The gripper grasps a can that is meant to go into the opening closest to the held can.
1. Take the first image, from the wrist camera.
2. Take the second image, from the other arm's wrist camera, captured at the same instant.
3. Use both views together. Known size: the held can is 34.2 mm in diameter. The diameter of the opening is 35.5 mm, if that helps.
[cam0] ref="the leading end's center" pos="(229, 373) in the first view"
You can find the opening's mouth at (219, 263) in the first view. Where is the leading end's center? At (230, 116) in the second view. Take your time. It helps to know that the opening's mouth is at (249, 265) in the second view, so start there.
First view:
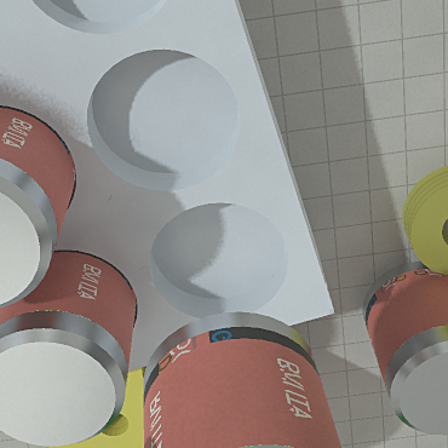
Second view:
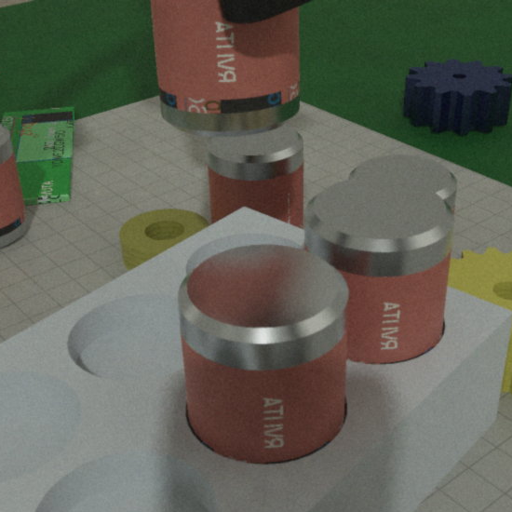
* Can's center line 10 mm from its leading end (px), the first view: (235, 411)
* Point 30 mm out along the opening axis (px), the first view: (223, 340)
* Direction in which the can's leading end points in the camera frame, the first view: [-0.11, -0.46, 0.88]
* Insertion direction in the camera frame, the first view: [-0.03, -0.43, 0.90]
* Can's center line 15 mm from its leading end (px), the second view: (227, 56)
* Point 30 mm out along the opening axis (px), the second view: (245, 167)
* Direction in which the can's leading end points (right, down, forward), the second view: [0.04, 0.88, 0.47]
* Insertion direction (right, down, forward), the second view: [0.03, 0.84, 0.54]
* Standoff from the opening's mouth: 44.3 mm
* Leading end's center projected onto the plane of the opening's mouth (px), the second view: (238, 267)
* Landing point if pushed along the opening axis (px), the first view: (221, 253)
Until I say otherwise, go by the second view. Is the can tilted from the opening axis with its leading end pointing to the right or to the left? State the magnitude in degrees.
0.4° right
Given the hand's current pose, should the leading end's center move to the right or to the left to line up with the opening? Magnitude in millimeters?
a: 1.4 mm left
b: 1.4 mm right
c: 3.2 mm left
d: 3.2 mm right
d
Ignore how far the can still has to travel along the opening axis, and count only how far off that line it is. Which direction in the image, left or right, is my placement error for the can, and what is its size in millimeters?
Left, 3.2 mm
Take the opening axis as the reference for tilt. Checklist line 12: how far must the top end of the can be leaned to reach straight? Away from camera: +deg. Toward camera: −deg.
-4.5°
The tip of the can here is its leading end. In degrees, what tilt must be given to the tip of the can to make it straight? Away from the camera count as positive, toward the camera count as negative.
+4.5°
